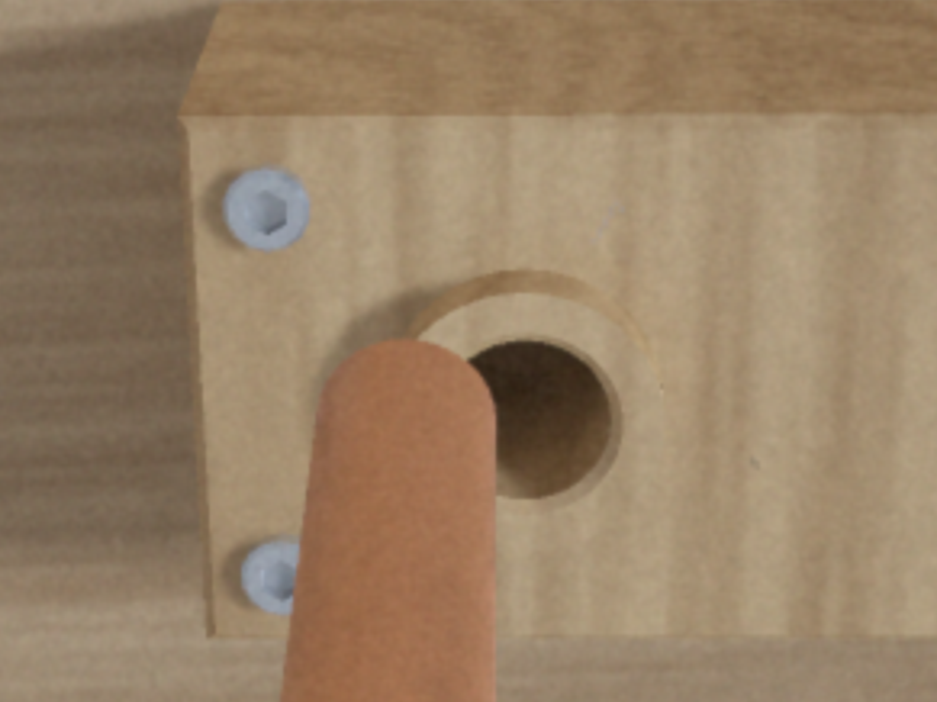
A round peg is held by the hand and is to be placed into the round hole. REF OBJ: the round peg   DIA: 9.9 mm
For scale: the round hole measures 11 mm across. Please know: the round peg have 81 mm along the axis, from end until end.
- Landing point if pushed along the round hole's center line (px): (420, 289)
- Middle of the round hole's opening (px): (524, 425)
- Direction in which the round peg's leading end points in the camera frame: [0.00, -0.46, 0.89]
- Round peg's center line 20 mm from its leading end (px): (395, 590)
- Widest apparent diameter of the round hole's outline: 174 px
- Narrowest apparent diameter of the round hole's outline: 159 px
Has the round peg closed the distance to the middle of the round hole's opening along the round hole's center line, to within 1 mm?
No
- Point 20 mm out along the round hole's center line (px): (522, 563)
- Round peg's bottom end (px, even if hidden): (406, 415)
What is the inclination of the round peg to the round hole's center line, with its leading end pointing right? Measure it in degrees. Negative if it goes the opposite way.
-1
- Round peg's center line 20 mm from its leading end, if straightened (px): (388, 572)
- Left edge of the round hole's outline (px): (437, 419)
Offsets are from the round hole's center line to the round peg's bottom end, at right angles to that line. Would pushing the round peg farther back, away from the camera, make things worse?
No
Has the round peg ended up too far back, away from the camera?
No
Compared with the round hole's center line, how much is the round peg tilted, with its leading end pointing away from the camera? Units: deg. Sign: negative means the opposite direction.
-3
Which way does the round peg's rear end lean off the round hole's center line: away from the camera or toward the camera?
Away
